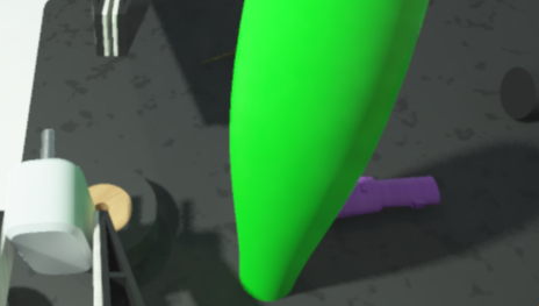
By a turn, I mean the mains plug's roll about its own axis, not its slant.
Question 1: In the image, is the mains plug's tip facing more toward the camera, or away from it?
Away

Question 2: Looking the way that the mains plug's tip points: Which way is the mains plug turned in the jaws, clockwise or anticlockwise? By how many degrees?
Anticlockwise, 10°

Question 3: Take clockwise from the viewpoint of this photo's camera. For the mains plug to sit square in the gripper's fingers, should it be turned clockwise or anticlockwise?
Clockwise

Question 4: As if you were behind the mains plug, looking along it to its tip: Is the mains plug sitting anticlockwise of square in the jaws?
Yes

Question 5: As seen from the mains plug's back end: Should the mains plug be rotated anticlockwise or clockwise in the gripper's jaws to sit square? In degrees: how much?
Clockwise, 10°
